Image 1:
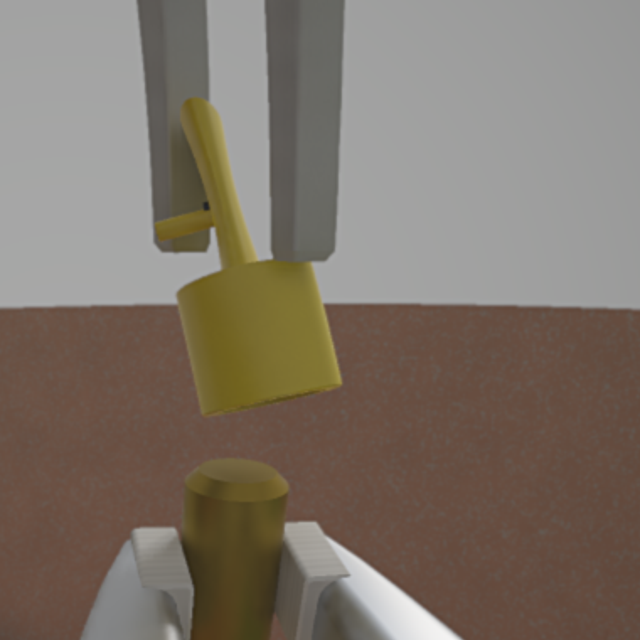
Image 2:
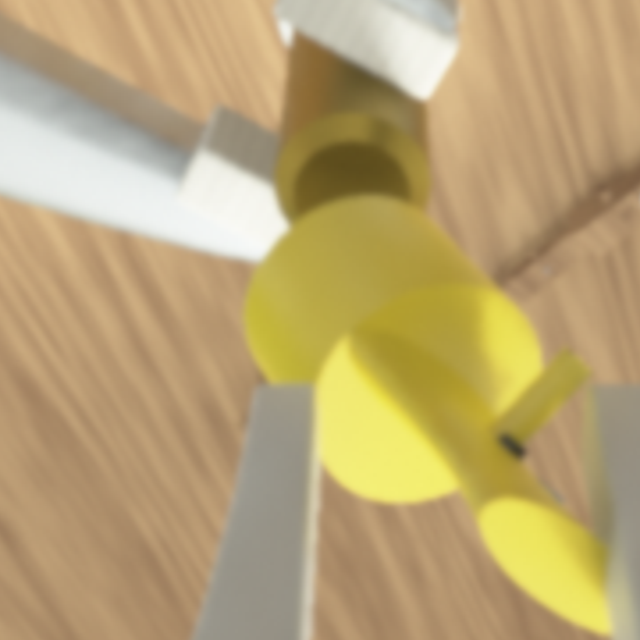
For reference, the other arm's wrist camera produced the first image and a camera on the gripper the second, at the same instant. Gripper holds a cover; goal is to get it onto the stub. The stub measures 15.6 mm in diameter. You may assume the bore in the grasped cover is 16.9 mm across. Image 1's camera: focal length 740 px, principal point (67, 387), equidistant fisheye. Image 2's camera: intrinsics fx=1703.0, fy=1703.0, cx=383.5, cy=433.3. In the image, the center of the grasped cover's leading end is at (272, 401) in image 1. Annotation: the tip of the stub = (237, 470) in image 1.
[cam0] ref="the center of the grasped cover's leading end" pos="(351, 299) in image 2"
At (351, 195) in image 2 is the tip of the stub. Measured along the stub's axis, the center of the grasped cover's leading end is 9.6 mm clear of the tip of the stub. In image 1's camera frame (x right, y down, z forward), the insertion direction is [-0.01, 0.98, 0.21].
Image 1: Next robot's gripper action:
Swing the cover's rear end 16° right and 15° towards the camera, pivoting on its leading end. Shift the cover 4.4 mm left and 4.3 mm towards the camera. Then guide it straight on.

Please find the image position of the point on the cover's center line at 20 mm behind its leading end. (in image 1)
(242, 272)

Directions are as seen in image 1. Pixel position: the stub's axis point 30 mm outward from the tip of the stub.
(249, 263)

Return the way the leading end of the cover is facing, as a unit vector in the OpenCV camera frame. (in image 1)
[0.19, 0.97, -0.11]

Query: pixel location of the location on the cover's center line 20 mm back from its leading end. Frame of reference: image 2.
(434, 402)

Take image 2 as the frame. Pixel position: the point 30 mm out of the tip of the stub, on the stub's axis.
(346, 358)

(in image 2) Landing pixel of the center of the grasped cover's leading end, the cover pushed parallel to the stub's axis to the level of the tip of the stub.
(352, 251)

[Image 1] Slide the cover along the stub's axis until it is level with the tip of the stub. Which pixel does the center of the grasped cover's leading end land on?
(267, 463)

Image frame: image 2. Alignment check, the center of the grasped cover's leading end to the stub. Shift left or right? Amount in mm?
0.2 mm left
